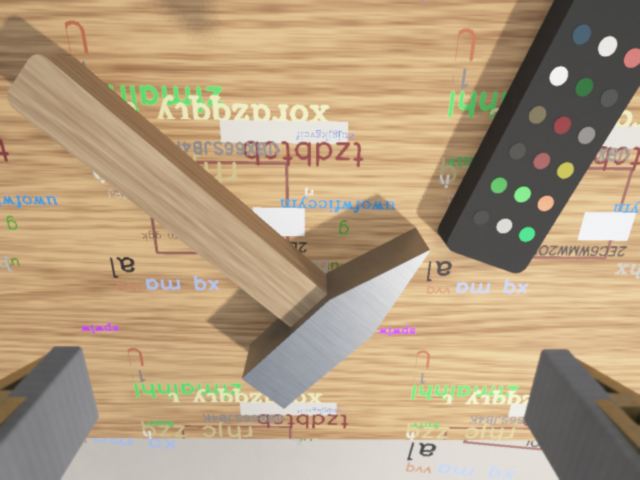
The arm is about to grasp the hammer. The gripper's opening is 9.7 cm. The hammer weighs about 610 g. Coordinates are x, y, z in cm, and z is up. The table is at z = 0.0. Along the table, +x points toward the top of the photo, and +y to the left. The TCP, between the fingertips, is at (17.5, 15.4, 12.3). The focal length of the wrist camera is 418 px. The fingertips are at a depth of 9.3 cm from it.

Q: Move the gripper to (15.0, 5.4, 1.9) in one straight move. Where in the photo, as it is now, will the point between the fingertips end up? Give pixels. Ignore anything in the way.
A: (523, 271)

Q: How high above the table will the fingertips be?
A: 1.9 cm

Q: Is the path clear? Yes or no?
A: No

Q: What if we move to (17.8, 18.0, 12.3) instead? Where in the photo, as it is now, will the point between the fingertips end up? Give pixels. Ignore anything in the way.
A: (194, 373)

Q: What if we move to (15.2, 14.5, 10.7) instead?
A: (345, 407)

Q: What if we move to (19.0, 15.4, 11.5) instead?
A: (312, 302)

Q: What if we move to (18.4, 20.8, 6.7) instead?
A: (153, 248)

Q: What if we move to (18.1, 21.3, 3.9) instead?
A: (168, 227)

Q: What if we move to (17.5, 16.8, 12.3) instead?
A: (248, 384)

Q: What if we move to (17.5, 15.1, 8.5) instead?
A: (325, 295)
